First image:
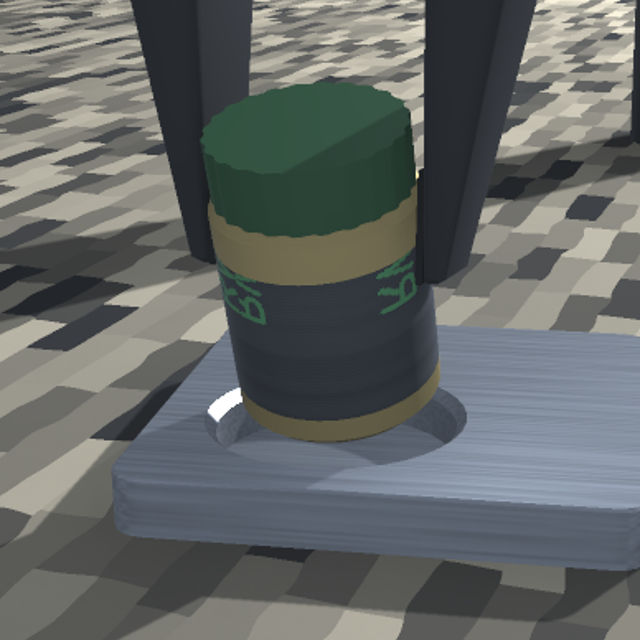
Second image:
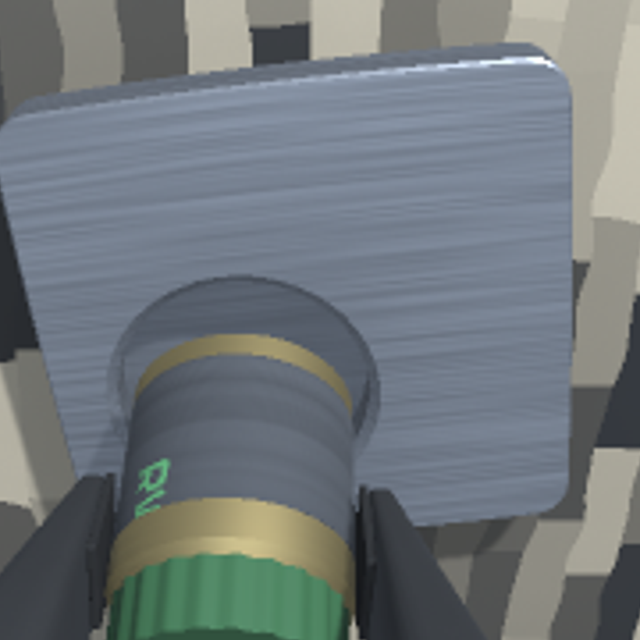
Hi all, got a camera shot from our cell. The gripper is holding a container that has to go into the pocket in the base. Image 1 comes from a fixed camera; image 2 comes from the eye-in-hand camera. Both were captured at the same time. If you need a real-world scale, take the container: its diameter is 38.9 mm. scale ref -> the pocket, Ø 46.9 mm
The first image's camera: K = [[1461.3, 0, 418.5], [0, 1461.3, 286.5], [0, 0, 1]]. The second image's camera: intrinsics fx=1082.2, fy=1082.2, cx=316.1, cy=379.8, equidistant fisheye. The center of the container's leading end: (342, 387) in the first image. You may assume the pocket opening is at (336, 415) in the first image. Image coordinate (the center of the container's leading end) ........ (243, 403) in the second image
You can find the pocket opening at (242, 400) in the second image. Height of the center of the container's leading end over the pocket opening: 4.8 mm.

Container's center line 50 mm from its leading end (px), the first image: (310, 158)
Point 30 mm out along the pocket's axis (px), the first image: (334, 266)
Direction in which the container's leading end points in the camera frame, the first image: [0.08, 0.85, 0.52]
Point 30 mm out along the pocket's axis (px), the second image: (235, 500)
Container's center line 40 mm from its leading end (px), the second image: (231, 594)
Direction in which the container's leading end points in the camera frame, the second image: [0.00, -0.73, 0.68]
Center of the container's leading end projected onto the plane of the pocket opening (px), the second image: (244, 388)
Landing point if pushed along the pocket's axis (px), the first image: (342, 410)
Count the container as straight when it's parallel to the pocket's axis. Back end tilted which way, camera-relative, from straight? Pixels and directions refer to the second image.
Away from the camera.
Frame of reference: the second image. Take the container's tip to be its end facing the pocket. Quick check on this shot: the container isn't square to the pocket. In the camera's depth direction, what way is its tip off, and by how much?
Toward the camera, 16°
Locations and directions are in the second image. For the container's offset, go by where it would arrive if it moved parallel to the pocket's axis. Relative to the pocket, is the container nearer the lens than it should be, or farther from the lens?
Nearer
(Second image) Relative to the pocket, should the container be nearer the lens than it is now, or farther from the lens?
Farther
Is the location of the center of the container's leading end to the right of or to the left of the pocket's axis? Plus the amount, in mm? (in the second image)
Right, 0.2 mm
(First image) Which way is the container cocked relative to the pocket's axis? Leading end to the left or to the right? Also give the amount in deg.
Right, 6 deg
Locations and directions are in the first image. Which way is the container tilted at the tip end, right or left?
Right
